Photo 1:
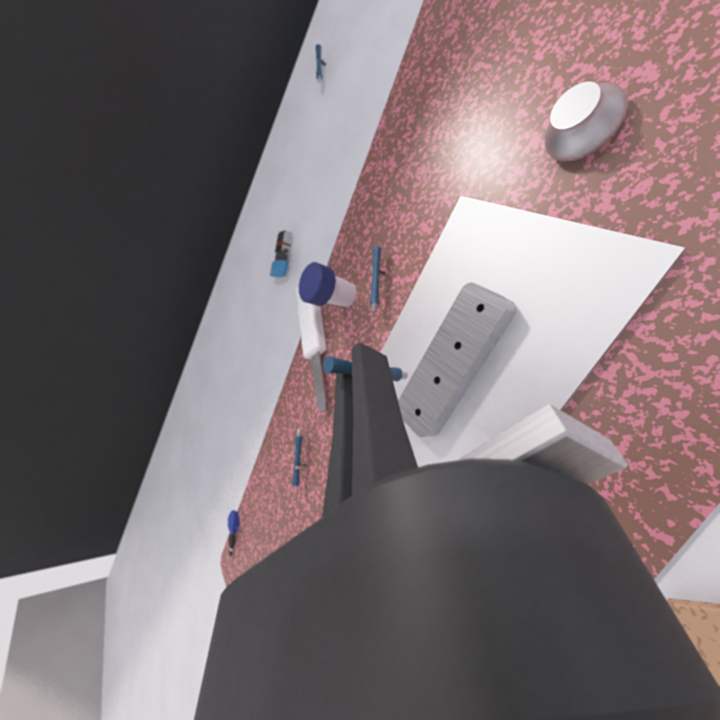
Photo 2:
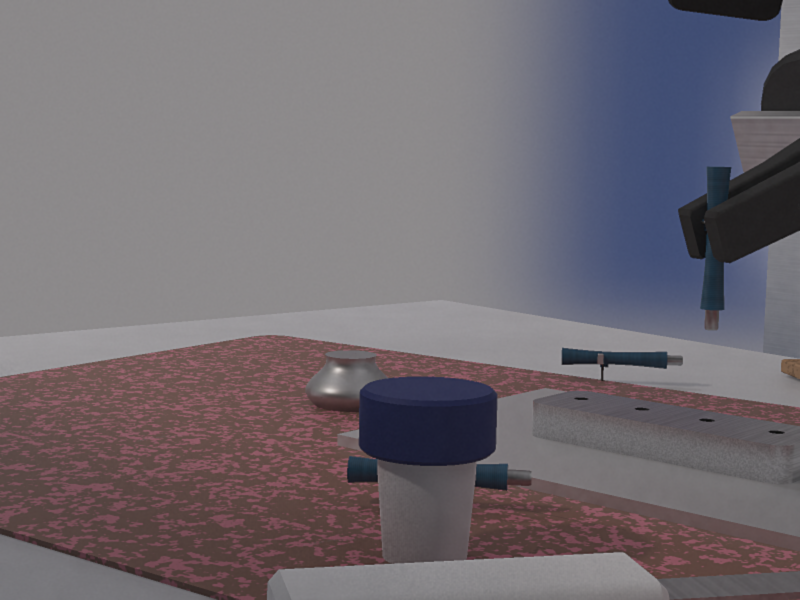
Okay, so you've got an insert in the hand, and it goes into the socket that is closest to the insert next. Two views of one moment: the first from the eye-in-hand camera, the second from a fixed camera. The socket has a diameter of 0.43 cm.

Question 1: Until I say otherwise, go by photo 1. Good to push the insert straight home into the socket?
Yes. It's lined up and straight, so push it straight in.
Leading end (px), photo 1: (405, 375)
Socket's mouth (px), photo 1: (437, 380)
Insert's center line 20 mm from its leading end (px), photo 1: (374, 371)
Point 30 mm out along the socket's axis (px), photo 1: (398, 374)
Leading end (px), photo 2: (711, 329)
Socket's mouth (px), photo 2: (706, 420)
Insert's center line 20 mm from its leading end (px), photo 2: (714, 257)
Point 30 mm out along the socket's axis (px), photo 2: (712, 312)
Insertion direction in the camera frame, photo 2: [-0.02, 0.99, 0.12]
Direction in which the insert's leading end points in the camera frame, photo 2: [-0.02, 0.99, 0.12]
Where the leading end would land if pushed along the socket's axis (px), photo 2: (706, 420)
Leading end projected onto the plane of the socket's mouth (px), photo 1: (437, 380)
